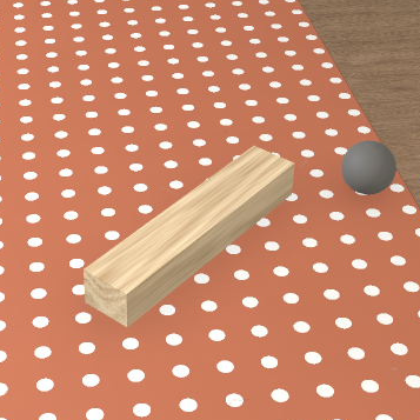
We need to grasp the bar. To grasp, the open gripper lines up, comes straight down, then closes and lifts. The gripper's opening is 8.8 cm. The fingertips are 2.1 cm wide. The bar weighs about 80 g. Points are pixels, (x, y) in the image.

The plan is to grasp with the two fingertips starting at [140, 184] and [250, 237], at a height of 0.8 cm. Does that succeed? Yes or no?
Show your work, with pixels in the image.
Way in: clear.
The fingers overlap it by 1.7 cm from their tips.
Width at the pads: 3.4 cm
Once gripped, the pads press on it about 5° from head-on.
Weight: about 80 g
Center of mass: [195, 228], 1.9 cm horizontally from the middle of where it's gripped
The pads can hold that.
Answer: Yes
